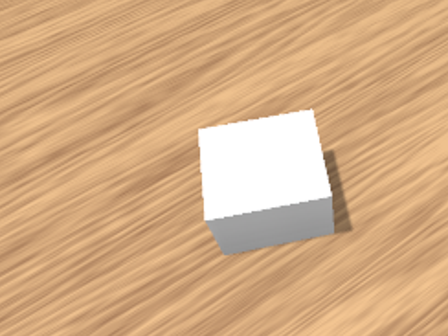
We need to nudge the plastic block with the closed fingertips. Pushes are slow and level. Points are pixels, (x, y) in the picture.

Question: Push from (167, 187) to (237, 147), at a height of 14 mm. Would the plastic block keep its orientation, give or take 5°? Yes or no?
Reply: No
